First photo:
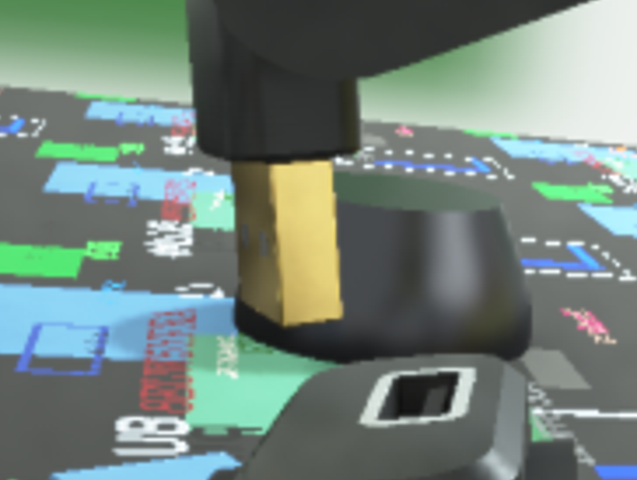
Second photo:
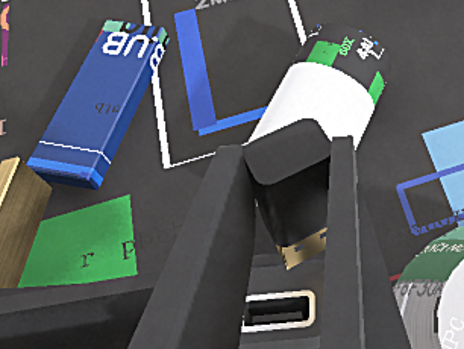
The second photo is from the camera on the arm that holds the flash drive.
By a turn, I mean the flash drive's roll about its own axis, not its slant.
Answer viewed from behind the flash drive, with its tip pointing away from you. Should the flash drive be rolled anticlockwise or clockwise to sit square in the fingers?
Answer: Clockwise
